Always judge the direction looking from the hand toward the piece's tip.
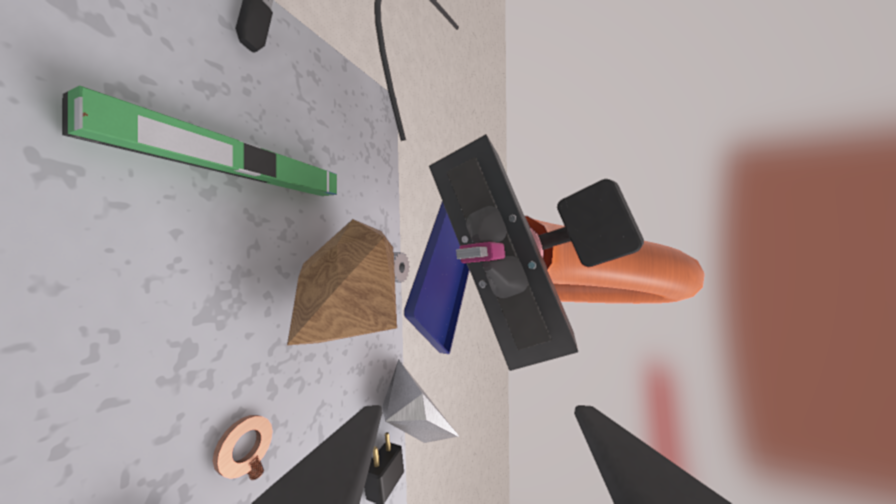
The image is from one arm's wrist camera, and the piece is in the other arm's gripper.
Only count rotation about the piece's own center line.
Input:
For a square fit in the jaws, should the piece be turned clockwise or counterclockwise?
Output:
clockwise
